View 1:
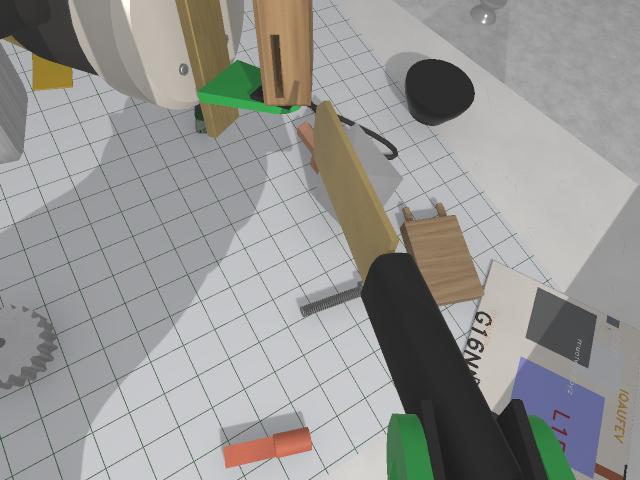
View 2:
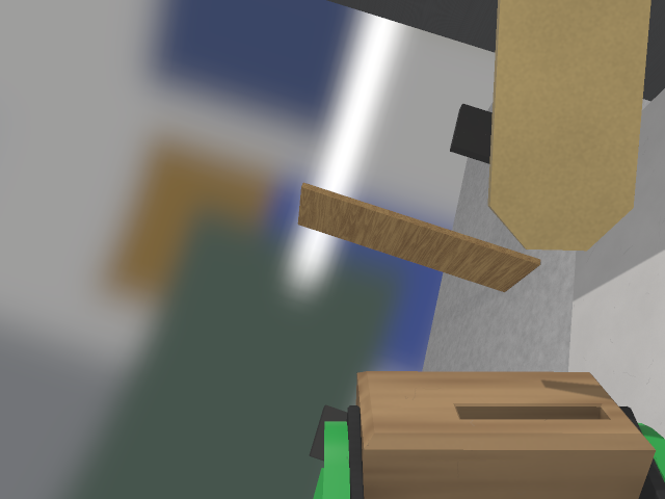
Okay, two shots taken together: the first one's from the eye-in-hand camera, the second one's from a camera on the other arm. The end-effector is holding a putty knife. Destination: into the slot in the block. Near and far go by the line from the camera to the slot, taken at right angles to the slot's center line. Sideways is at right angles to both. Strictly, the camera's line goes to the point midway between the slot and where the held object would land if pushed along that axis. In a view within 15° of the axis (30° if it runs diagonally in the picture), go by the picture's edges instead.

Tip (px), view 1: [316, 119]
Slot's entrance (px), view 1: [277, 68]
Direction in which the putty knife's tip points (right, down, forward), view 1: [-0.25, -0.74, 0.62]
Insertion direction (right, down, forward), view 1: [0.01, -0.76, 0.65]
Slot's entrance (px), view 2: [532, 411]
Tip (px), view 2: [555, 249]
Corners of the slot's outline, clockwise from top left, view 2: [456, 404], [601, 405], [611, 418], [460, 417]
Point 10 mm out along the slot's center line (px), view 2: [543, 363]
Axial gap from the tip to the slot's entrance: 24.1 mm
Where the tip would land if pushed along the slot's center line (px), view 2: [532, 357]
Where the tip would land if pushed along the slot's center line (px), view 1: [317, 84]

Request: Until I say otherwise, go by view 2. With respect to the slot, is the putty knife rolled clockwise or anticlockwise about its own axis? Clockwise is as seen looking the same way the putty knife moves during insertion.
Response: Clockwise

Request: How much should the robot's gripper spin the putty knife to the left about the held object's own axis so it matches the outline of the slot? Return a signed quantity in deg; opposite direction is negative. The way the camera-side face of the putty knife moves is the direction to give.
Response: -8.3

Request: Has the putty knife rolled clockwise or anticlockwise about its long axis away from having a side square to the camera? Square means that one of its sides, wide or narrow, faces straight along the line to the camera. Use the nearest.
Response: Anticlockwise

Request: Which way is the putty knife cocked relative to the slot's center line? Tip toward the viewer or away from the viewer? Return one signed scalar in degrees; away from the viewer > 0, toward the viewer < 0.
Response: -13.8

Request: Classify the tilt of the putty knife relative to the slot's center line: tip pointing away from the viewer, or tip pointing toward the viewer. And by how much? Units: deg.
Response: Toward, 13.8°

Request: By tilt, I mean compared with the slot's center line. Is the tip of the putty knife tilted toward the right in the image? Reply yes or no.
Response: yes

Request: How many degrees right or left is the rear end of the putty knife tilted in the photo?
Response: 7.3° left.

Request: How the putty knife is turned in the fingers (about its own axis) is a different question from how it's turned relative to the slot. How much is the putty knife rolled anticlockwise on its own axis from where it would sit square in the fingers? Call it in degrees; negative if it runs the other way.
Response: -7.1

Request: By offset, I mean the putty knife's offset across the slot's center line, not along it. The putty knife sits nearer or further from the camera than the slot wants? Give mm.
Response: Further, 17.0 mm.

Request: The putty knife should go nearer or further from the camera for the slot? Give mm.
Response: Nearer, 17.0 mm.

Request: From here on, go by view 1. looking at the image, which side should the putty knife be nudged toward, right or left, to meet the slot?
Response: left

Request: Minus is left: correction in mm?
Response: -16.5 mm
